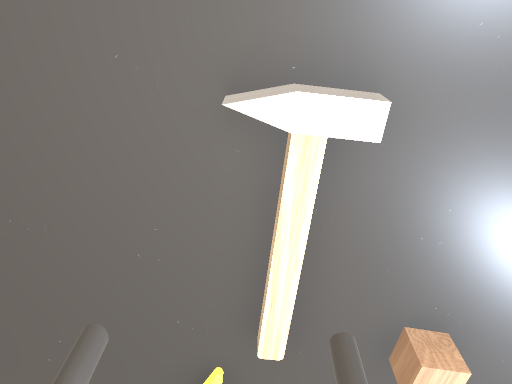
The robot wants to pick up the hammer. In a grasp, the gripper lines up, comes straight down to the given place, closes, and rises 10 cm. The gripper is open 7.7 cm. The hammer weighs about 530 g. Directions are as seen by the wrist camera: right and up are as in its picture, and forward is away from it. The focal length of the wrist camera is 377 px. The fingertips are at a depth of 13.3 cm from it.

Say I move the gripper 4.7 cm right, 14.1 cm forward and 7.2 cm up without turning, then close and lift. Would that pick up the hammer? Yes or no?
Yes

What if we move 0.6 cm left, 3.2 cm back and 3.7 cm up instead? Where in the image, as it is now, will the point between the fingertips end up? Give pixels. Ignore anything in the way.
[185, 242]
